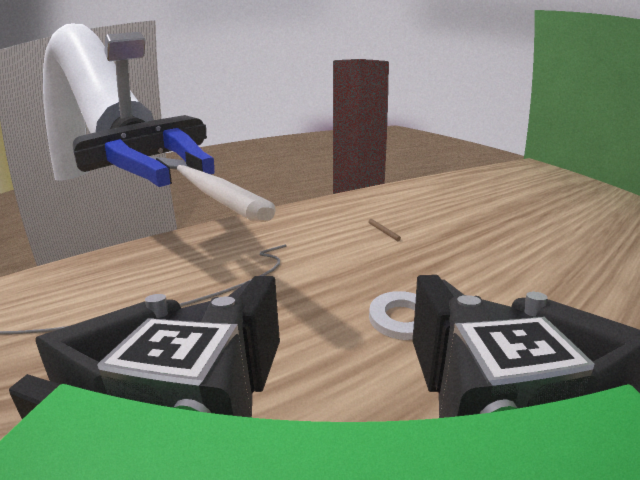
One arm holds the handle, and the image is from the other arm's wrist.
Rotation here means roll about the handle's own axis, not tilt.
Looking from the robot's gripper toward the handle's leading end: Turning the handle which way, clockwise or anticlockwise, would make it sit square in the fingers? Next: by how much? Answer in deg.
18 degrees clockwise

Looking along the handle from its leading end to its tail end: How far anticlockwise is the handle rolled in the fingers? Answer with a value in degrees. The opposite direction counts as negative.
-18

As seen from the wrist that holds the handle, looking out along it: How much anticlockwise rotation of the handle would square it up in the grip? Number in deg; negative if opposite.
-18

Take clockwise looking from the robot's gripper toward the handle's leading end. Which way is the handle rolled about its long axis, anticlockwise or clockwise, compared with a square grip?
Anticlockwise
